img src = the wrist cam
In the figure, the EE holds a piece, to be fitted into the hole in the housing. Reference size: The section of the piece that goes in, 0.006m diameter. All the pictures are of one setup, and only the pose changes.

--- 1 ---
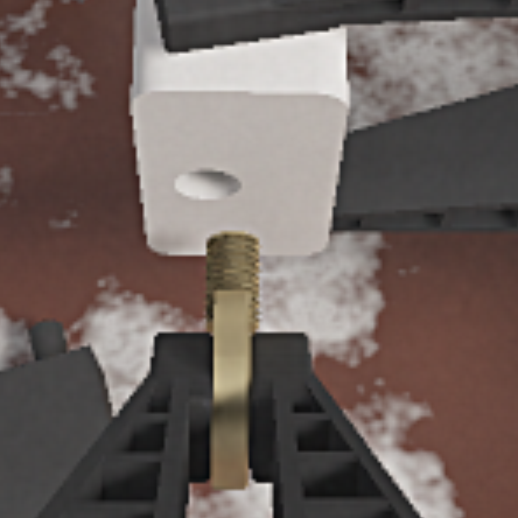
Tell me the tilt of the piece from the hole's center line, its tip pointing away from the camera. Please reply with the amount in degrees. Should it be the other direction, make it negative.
0
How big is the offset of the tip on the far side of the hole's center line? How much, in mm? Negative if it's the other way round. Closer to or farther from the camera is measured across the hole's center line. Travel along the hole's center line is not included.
4
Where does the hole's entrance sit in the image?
(207, 185)
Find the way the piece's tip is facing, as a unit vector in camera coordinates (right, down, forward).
[-0.04, -0.90, 0.43]
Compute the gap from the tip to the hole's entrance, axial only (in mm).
5

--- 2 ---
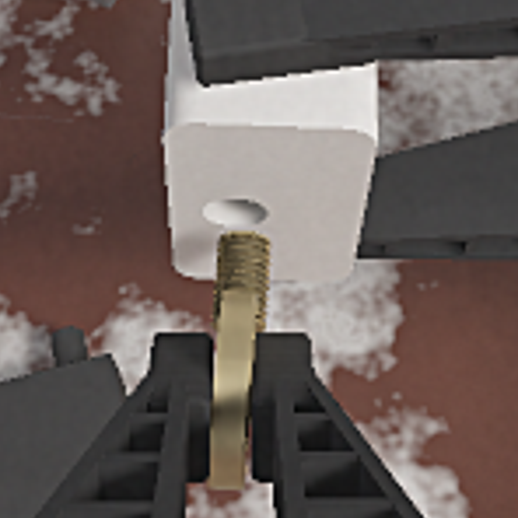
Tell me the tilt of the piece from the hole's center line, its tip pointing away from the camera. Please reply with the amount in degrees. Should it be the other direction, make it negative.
-1
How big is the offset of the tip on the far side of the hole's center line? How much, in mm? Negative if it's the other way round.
2
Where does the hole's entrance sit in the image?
(235, 212)
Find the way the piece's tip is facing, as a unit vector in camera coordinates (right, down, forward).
[0.03, -0.91, 0.41]
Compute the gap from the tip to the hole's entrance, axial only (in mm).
3

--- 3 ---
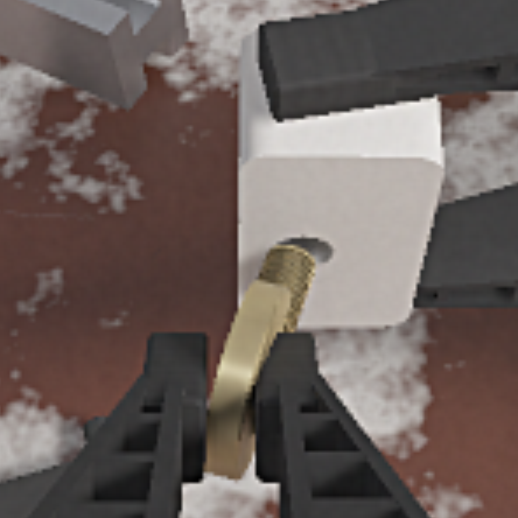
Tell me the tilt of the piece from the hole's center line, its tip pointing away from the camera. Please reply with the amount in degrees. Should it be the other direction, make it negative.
13
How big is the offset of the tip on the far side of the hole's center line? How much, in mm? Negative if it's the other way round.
0
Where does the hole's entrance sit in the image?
(302, 252)
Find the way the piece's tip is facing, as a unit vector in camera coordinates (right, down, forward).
[0.22, -0.70, 0.68]
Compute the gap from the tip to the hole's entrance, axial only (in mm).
1

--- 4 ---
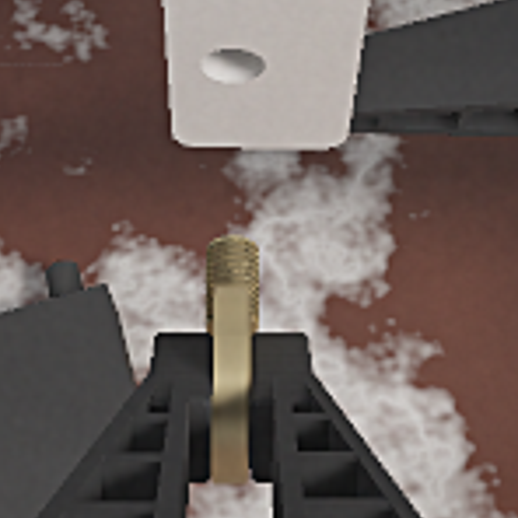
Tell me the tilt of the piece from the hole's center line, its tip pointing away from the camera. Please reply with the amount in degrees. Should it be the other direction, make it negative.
9
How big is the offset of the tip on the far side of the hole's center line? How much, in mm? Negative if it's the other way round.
9
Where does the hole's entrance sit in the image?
(233, 65)
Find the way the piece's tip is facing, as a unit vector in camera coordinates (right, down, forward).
[-0.06, -0.81, 0.58]
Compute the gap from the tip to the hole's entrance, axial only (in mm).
18

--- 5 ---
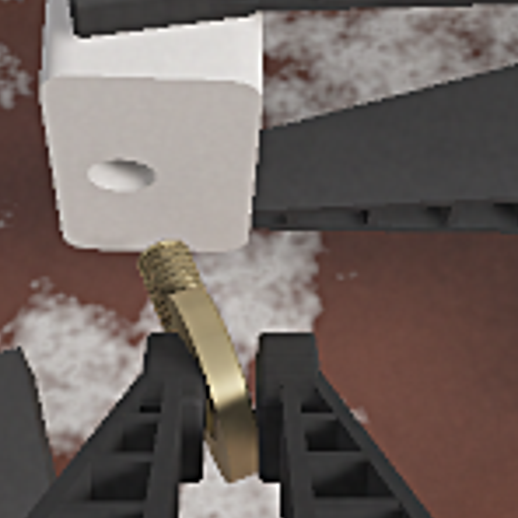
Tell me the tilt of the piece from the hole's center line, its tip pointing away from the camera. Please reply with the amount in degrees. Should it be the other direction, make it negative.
10
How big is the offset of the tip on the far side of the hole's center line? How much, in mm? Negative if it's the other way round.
9
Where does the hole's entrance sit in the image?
(122, 175)
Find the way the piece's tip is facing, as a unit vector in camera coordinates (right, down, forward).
[-0.40, -0.78, 0.49]
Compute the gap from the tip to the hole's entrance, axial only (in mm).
5

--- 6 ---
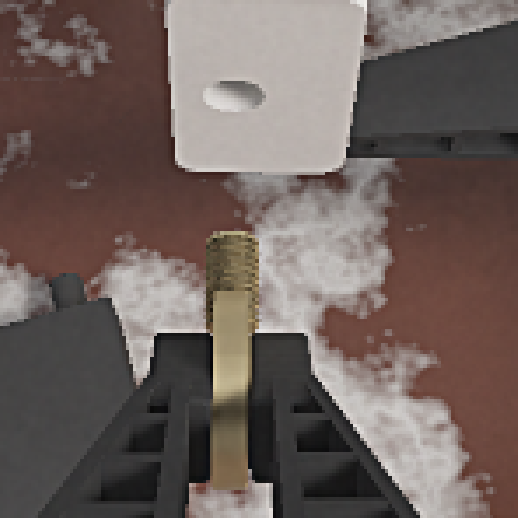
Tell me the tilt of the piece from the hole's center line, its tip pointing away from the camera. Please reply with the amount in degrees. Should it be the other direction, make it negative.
0
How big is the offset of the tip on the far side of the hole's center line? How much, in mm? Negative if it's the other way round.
0
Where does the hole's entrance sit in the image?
(234, 95)
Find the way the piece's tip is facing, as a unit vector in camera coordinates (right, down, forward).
[-0.04, -0.90, 0.44]
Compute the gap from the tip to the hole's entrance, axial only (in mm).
18
